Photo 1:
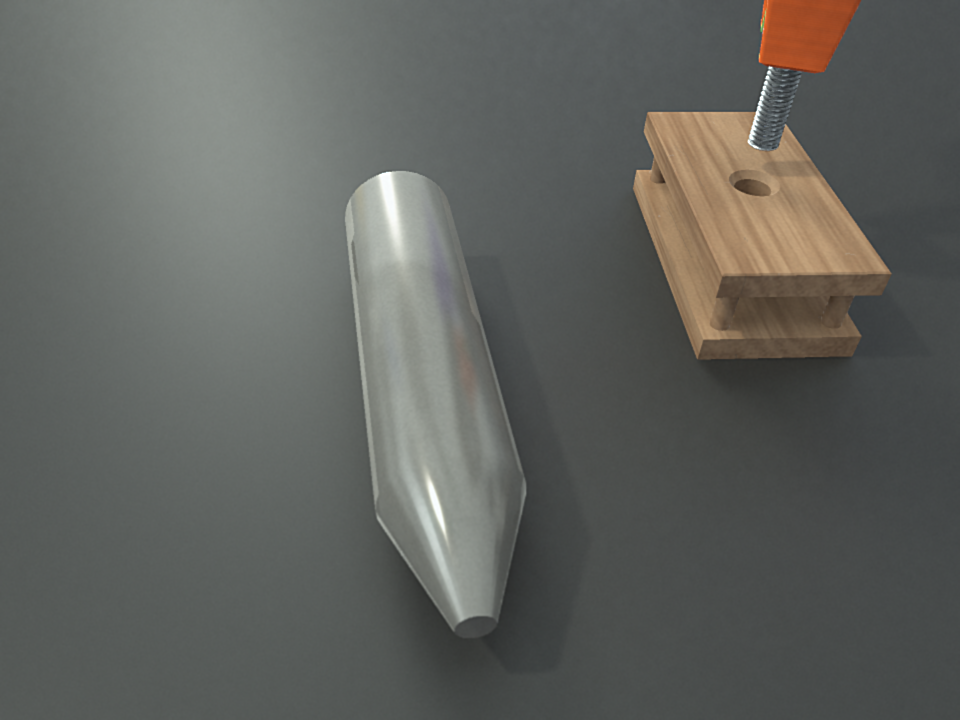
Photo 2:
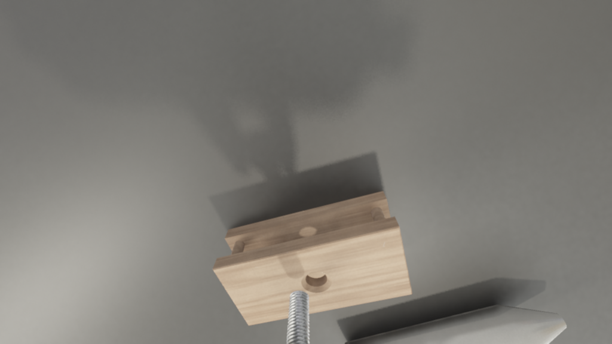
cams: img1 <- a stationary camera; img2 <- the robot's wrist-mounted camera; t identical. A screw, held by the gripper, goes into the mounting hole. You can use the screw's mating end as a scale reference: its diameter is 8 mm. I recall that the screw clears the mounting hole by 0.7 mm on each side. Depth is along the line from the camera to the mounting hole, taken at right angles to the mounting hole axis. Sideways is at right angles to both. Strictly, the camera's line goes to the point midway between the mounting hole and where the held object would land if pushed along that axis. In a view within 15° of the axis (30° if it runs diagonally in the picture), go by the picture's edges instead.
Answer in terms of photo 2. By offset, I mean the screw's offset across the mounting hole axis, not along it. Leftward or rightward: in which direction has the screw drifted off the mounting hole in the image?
Leftward
